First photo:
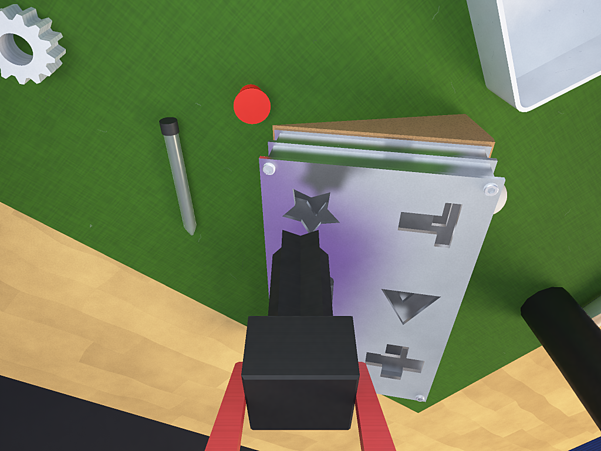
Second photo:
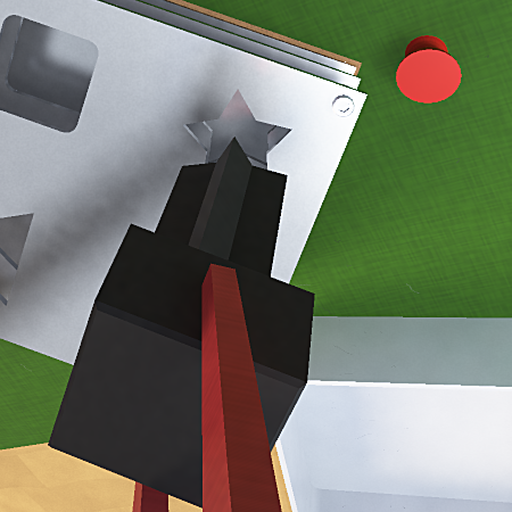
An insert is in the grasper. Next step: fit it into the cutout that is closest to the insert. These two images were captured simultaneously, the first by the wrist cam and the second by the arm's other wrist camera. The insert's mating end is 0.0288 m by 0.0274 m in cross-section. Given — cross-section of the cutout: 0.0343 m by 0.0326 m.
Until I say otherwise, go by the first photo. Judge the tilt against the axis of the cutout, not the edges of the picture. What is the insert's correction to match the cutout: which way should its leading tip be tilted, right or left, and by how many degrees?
Right, 11 degrees
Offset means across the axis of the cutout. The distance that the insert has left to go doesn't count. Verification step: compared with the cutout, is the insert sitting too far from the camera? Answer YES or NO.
NO
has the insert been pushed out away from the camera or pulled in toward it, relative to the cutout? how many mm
pulled in toward the camera, 1 mm
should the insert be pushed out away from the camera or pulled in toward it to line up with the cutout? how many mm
pushed out away from the camera, 1 mm
